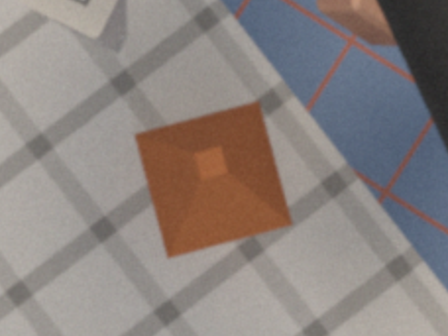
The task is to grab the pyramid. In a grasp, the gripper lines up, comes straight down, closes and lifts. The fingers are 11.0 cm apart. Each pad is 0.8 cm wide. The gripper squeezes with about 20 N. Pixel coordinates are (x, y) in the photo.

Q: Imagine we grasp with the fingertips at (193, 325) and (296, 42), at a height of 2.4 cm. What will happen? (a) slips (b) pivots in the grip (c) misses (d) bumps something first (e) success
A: a
